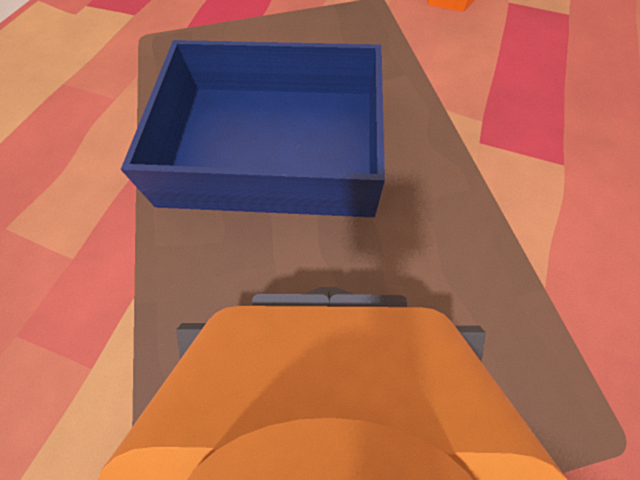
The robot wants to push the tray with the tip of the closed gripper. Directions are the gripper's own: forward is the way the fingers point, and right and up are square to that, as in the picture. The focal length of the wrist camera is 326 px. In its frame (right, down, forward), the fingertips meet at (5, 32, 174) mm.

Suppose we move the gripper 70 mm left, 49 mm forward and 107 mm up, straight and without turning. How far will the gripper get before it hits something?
About 70 mm
